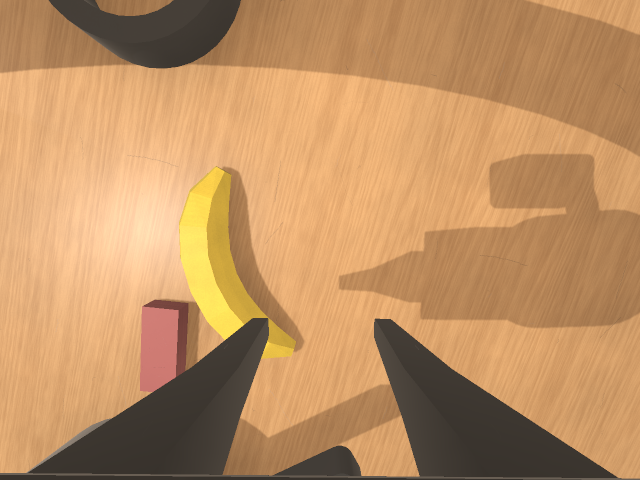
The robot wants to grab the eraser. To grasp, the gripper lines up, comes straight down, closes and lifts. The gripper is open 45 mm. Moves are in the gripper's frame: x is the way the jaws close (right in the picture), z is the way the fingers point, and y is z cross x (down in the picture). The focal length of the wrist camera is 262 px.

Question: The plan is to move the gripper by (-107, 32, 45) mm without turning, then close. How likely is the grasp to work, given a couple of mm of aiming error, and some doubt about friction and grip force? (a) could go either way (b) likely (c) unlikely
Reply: a
